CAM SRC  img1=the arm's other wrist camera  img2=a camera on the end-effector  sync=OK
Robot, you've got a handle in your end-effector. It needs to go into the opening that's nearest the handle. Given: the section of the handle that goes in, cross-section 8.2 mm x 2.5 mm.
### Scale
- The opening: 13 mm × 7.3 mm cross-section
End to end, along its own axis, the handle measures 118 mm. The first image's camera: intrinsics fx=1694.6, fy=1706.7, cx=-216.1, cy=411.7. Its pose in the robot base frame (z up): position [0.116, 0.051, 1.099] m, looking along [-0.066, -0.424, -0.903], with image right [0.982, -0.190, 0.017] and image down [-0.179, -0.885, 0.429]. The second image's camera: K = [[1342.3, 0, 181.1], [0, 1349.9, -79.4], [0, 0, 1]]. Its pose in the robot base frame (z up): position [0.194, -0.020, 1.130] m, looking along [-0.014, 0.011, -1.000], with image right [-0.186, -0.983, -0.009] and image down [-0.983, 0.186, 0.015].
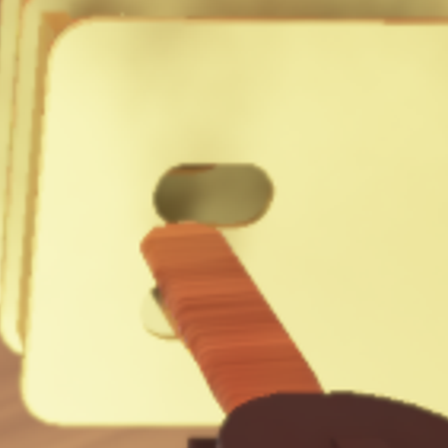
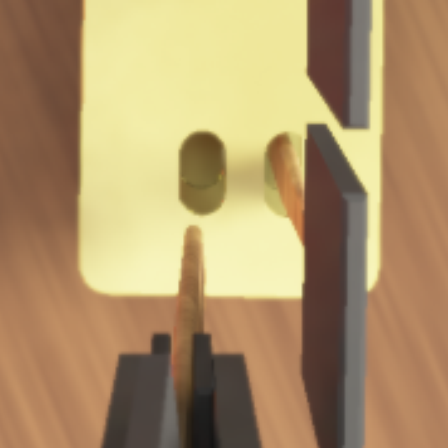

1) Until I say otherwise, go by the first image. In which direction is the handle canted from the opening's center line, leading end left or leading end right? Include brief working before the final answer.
Leading end at (174, 231)
30 mm back along its center line: (239, 343)
If it were straight, that would be at (256, 352)
The difference has a component of 17.1 px left
At about 12.0 px/mm, that's 17.1 / 12.0 = 1.4 mm
Its rear end leans asin(1.4 / 30) = 3° that way, so its leading end points right
=> Right
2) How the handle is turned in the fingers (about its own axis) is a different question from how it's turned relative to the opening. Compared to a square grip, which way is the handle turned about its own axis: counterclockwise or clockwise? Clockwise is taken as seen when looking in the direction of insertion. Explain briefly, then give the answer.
Across its leading end, its midline runs from (149, 233) to (199, 229)
Square in the fingers, that would run from (149, 231) to (199, 231)
So it's rolled about 6° counterclockwise
=> Counterclockwise
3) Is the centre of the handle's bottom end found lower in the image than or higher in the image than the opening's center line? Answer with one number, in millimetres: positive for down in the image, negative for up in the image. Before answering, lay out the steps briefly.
Leading end at (174, 231), opening at (213, 195)
Gap along the axis ≈ 13.9 mm
Pushed straight in, it lands at (145, 187)
Its miss has a component of 8.7 px up in the image
Scale that way ≈ 9.11 px/mm
Offset = 8.7 / 9.11 = 1.0 mm
=> -1.0
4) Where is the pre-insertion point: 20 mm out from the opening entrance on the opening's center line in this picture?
(264, 261)
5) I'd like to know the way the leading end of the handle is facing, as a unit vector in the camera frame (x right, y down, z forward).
[0.03, -0.41, 0.91]
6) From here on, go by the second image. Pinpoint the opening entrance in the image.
(202, 173)
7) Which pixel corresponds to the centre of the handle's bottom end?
(196, 245)
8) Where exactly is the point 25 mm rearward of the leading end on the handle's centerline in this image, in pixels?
(191, 307)
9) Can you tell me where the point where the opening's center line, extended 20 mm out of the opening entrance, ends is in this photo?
(203, 202)
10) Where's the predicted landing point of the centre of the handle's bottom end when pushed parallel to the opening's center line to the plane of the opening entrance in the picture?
(195, 221)
